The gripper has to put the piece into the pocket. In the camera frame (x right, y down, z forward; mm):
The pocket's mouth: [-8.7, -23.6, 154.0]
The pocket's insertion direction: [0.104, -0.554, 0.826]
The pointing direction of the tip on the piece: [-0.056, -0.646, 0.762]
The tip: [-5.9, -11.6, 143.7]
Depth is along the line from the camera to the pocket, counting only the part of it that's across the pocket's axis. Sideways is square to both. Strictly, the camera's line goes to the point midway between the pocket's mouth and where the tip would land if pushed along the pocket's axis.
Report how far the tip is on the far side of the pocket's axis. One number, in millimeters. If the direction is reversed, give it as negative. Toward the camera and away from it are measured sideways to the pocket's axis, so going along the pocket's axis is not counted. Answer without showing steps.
2.8
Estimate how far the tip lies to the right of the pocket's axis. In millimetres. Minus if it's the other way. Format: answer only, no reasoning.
5.5
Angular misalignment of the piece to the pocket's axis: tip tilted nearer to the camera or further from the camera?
Nearer
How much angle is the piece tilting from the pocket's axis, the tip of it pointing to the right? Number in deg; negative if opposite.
-11
